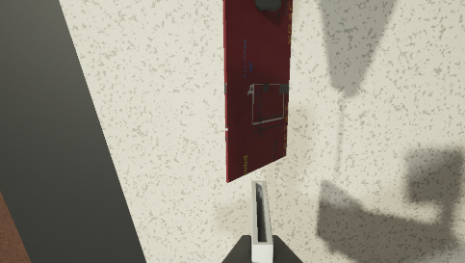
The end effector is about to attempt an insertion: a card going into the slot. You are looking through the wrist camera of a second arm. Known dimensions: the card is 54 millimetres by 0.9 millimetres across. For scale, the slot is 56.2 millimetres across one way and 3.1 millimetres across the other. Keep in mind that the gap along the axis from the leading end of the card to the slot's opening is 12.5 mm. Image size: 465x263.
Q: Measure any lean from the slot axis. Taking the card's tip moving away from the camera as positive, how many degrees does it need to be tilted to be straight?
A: 4°

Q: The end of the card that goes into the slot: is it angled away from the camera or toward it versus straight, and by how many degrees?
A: Toward the camera, 4°

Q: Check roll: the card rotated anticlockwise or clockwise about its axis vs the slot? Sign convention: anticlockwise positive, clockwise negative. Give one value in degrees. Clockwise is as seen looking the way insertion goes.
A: -28

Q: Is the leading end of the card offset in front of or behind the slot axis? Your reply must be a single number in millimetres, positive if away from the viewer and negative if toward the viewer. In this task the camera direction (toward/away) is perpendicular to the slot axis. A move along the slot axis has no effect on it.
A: +12

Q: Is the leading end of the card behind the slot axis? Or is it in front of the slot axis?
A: behind
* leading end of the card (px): (261, 167)
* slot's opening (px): (260, 206)
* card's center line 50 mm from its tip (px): (263, 37)
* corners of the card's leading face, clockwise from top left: (228, 181), (283, 156), (285, 156), (230, 182)
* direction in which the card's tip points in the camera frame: [-0.01, 0.94, 0.34]
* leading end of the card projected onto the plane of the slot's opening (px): (260, 194)
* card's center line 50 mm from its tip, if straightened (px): (263, 36)
